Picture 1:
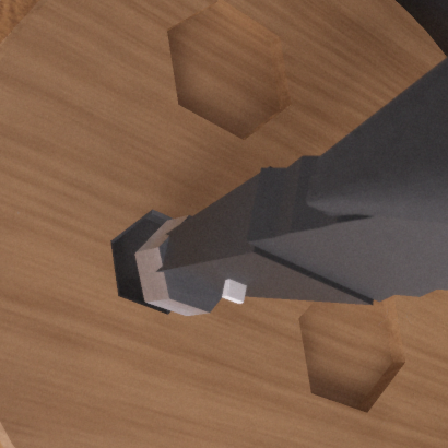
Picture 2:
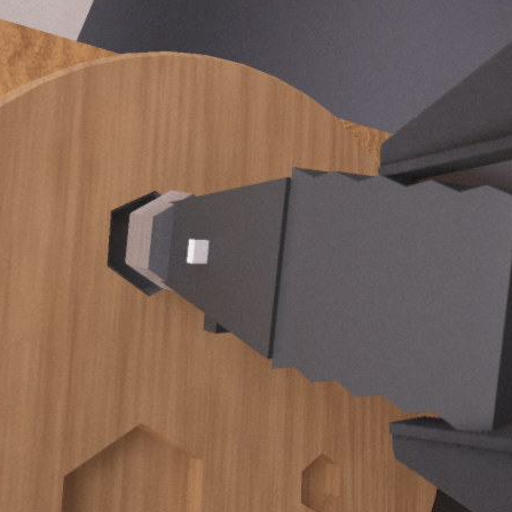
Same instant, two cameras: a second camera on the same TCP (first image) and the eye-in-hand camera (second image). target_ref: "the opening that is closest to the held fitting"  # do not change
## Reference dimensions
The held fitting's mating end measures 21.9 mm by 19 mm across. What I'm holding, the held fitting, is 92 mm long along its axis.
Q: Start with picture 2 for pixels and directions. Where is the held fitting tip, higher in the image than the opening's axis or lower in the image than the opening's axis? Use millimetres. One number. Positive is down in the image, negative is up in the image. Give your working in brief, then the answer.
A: Tip at x=163, y=238, opening at x=152, y=243
Gap along the axis ≈ 9.5 mm
Pushed straight in, it lands at x=141, y=241
Its miss has a component of 2.8 px up in the image
Scale that way ≈ 4.28 px/mm
Offset = 2.8 / 4.28 = 0.7 mm
Answer: -0.7
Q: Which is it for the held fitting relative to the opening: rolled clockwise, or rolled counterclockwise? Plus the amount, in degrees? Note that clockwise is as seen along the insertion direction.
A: Counterclockwise, 5 degrees
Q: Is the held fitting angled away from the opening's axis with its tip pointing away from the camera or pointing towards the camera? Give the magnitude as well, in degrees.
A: Towards, 3 degrees
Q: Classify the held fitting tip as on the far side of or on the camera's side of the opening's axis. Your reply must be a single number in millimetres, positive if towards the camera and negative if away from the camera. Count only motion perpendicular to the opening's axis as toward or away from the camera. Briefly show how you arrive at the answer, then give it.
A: Picture 2: tip at x=163, y=238, opening at x=152, y=243
Picture 1: tip at x=173, y=268, opening at x=160, y=261
Let g be the gap along the axis, d the offset away from picture 2's camera, and s the offset downward in picture 2
s ≈ -0.7 mm
In picture 2 it looks 2.4 mm out along the axis: 0.51 g + 0.86 d = 2.4
In picture 1 it looks 2.4 mm across the axis (down is positive): -0.92 d + 0.39 s = 2.4
Solving: g = 9.6 mm, d = -2.9 mm
Answer: 2.9
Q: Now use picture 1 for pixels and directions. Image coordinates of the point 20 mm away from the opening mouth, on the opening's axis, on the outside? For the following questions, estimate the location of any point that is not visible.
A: x=199, y=251
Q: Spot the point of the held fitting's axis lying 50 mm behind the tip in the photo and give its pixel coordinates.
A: x=340, y=236
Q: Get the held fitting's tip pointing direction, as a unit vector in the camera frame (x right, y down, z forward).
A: [-0.81, 0.20, 0.56]
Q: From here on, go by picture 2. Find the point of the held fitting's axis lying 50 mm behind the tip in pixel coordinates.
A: x=325, y=271
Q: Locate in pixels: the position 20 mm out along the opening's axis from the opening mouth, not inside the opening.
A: x=201, y=236
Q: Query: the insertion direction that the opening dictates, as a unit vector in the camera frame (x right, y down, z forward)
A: [-0.73, 0.09, 0.68]
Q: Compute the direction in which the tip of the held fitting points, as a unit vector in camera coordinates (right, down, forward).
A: [-0.77, -0.11, 0.62]
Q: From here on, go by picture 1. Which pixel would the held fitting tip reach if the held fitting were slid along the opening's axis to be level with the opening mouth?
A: x=155, y=273
